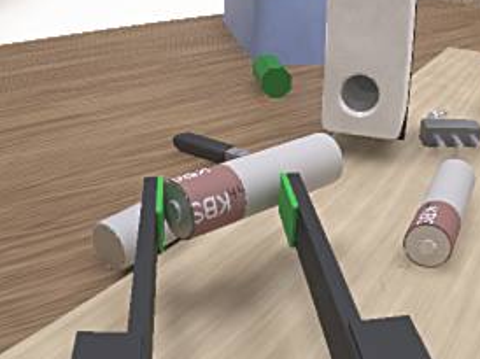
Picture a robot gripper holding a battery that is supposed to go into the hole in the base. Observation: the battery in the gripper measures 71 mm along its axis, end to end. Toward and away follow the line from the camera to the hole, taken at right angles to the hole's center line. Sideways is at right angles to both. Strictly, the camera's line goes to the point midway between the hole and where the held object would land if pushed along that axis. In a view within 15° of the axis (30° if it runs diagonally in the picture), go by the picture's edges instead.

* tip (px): [324, 158]
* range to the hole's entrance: 31.9 cm
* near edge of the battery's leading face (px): [332, 138]
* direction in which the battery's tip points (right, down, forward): [0.82, -0.18, 0.54]
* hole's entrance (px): [359, 94]
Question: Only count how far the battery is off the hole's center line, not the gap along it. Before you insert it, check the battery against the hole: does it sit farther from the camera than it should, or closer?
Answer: Closer
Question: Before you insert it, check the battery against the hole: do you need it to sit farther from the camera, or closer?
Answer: Farther
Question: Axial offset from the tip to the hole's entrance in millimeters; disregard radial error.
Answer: Hard to tell from this far: probably 72 to 105 mm. A closer look would help.
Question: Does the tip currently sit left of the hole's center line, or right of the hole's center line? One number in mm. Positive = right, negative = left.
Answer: 0
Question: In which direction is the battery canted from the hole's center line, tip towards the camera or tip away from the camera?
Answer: towards
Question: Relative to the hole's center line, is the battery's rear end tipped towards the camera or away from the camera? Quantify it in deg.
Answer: away, 13°
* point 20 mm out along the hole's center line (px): [353, 105]
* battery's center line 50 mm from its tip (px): [224, 194]
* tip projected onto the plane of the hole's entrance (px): [361, 92]
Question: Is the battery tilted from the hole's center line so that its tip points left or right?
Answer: right
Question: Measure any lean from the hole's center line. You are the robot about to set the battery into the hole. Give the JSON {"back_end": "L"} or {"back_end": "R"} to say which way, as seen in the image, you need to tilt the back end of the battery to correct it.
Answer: {"back_end": "R"}
